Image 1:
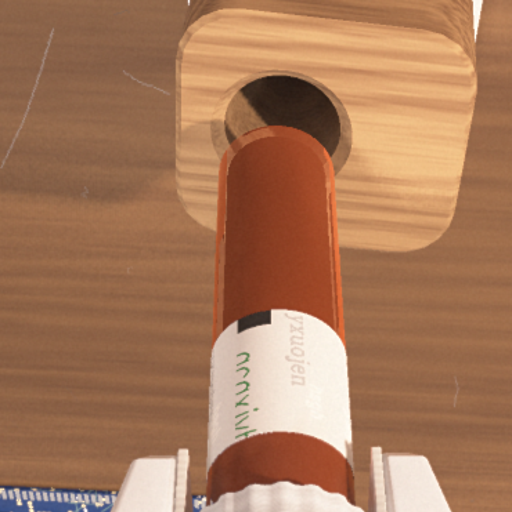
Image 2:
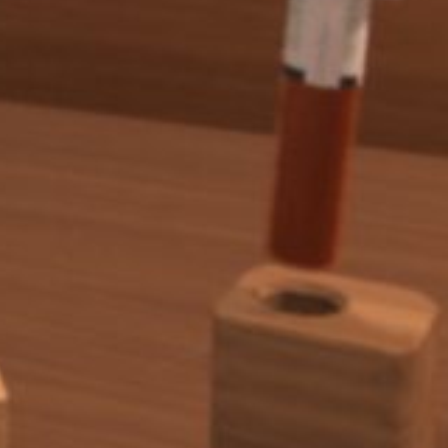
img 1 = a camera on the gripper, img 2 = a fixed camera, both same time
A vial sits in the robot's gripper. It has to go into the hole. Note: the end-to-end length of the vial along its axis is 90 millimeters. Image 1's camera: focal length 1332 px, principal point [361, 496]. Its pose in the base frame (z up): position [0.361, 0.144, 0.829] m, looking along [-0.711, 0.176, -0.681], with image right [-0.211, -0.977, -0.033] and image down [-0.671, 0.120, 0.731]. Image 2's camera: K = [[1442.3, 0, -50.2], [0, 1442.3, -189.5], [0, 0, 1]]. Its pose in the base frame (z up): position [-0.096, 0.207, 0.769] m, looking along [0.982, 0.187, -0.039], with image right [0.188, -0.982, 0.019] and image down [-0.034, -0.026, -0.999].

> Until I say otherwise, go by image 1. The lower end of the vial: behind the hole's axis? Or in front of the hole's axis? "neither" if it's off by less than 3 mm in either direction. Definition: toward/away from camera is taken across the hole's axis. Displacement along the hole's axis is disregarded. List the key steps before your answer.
Image 1: leading end at [276, 172], hole at [281, 134]
Image 2: leading end at [300, 260], hole at [300, 297]
Let g be the gap along the axis, d the offset away from image 1's camera, and s the offset to the right in image 1
s ≈ 0.0 mm
In image 1 it looks 5.7 mm out along the axis: 0.53 g + 0.85 d = 5.7
In image 2 it looks 8.5 mm out along the axis: 0.94 g - 0.33 d - 0.11 s = 8.5
Solving: g = 9.4 mm, d = 0.9 mm
Final answer: neither
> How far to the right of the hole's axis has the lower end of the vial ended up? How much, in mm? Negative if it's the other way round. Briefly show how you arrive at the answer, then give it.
Leading end at [276, 172], hole at [281, 134]
Gap along the axis ≈ 9.3 mm
Pushed straight in, it lands at [280, 139]
Its miss has a component of 0.0 px to the right
Scale that way ≈ 6.3 px/mm
Offset = 0.0 / 6.3 = 0.0 mm
Final answer: 0.0
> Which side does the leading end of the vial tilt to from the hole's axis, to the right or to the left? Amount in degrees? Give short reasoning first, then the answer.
Leading end at [276, 172]
50 mm back along its center line: [279, 391]
If it were straight, that would be at [246, 390]
The difference has a component of 32.3 px to the right
At about 7.75 px/mm, that's 32.3 / 7.75 = 4.2 mm
Its tail end leans asin(4.2 / 50) = 5° that way, so its leading end points to the left
Final answer: 5° left
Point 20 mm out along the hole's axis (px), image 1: [271, 207]
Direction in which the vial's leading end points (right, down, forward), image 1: [-0.05, -0.73, 0.68]
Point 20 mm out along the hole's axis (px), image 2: [302, 214]
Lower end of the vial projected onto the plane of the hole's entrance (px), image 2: [299, 298]
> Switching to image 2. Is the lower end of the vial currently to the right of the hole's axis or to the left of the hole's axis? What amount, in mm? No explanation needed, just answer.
0.3 mm left
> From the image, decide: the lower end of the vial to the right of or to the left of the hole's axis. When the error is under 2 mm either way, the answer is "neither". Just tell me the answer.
neither
